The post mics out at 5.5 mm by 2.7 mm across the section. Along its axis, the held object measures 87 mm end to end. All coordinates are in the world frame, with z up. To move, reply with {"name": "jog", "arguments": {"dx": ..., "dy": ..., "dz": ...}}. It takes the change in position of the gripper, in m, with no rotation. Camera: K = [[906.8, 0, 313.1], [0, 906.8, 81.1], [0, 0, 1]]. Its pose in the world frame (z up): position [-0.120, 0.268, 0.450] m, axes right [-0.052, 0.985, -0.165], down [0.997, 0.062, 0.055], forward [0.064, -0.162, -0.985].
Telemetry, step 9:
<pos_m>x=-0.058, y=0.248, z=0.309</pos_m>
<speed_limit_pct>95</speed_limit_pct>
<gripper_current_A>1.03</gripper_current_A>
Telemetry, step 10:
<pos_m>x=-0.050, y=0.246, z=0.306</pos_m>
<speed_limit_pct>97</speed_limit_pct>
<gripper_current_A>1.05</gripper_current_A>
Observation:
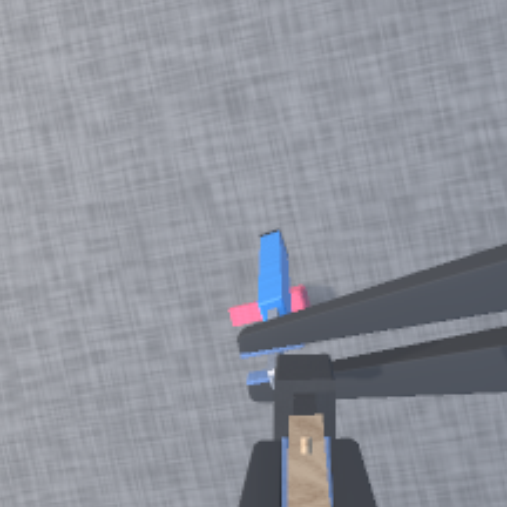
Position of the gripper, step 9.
x=-0.058, y=0.248, z=0.309
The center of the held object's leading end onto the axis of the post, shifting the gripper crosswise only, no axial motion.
{"name": "jog", "arguments": {"dx": 0.004, "dy": -0.006, "dz": 0.001}}
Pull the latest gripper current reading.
1.05 A
